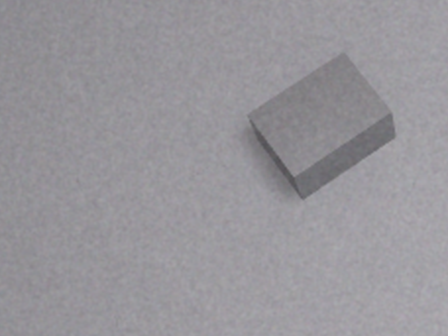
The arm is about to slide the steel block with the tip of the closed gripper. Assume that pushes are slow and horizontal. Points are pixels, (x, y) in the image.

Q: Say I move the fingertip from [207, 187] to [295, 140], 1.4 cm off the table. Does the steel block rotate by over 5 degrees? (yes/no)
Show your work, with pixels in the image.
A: In the image, it goes mostly right.
The center of mass is at [323, 126].
The push's line passes through the center of mass.
Pushing right, through the center of mass, slides it with almost no turn.
Answer: no
